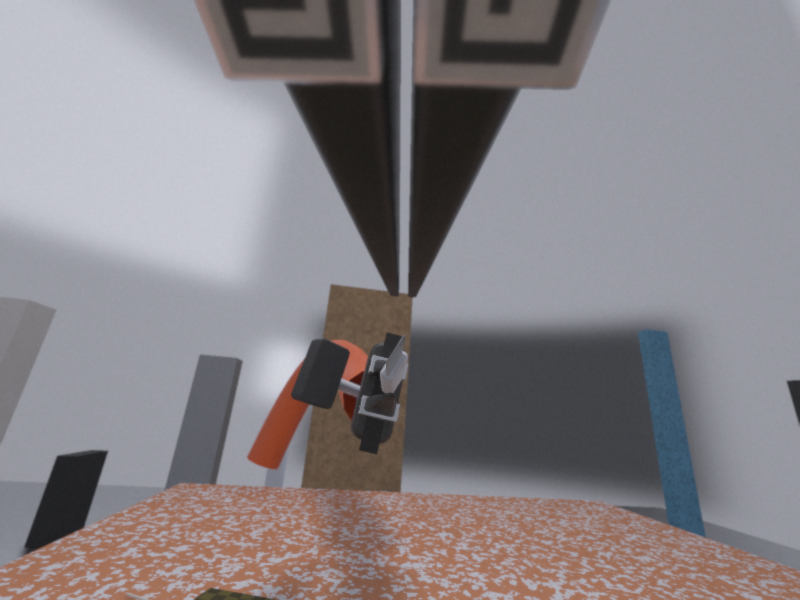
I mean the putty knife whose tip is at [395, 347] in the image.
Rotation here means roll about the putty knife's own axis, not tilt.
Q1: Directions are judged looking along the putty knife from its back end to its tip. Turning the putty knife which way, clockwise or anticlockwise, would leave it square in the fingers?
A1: clockwise

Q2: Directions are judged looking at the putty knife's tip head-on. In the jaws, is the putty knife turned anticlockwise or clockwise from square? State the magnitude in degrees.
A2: 20 degrees clockwise

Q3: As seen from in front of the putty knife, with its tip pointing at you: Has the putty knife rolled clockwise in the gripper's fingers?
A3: yes

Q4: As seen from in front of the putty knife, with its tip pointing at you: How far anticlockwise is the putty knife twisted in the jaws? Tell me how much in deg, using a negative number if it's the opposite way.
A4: -20
